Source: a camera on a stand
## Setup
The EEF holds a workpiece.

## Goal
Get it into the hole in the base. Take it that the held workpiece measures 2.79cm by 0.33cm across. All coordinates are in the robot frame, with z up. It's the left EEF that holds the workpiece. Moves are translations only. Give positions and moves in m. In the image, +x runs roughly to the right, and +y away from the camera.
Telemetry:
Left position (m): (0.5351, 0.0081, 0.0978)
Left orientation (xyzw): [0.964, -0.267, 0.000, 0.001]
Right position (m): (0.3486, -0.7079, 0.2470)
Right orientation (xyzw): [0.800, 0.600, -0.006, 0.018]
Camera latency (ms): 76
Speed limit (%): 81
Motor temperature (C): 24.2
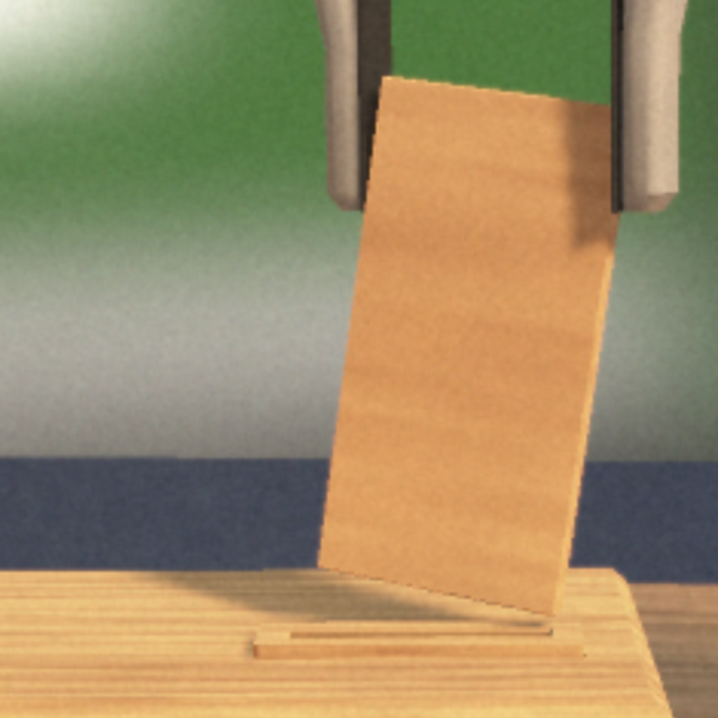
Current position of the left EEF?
(0.5351, 0.0081, 0.0978)
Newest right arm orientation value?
[0.800, 0.600, -0.006, 0.018]
